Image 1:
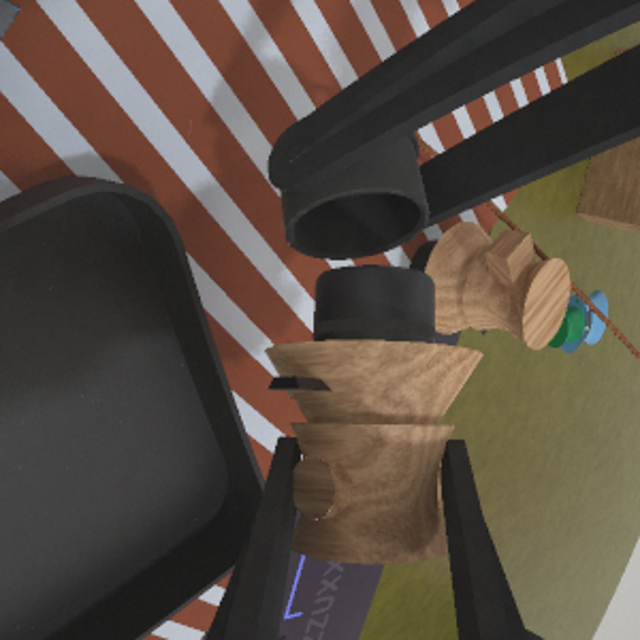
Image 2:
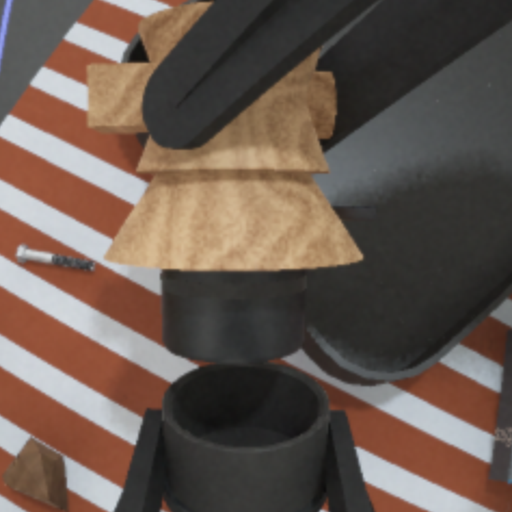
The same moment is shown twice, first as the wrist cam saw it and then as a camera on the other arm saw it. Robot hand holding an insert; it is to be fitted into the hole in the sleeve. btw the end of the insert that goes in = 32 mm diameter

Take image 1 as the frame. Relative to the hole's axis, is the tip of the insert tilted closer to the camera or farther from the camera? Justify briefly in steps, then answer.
If it were straight, the insert would be seen about 68° from end-on
It's seen about 76° from end-on
Its back end leans 76 - 68 = 8° farther from the camera, so its tip points closer to the camera
Final answer: closer
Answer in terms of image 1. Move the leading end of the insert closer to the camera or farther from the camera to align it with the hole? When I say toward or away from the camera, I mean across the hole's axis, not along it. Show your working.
Image 1: tip at (375, 279), hole at (358, 228)
Image 2: tip at (233, 345), hole at (245, 399)
Let g be the gap along the axis, d the offset away from image 1's camera, and s the offset to the right in image 1
s ≈ 2.2 mm
In image 1 it looks 14.2 mm out along the axis: 0.89 g + 0.46 d = 14.2
In image 2 it looks -3.0 mm across the axis (right is positive): -0.83 d - 0.56 s = -3.0
Solving: g = 14.9 mm, d = 2.1 mm
Final answer: closer
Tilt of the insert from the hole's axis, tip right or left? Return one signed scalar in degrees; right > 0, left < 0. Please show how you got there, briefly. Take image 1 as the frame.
Tip at (375, 279)
50 mm back along its center line: (371, 469)
If it were straight, that would be at (409, 466)
The difference has a component of 38.1 px left
At about 3.97 px/mm, that's 38.1 / 3.97 = 9.6 mm
Its back end leans asin(9.6 / 50) = 11° that way, so its tip points right
Final answer: 11
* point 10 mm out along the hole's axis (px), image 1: (363, 261)
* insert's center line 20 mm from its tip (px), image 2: (233, 256)
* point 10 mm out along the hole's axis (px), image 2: (246, 363)
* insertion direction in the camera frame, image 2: [-0.02, 0.93, 0.37]
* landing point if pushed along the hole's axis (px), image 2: (233, 401)
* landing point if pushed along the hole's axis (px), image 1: (366, 230)
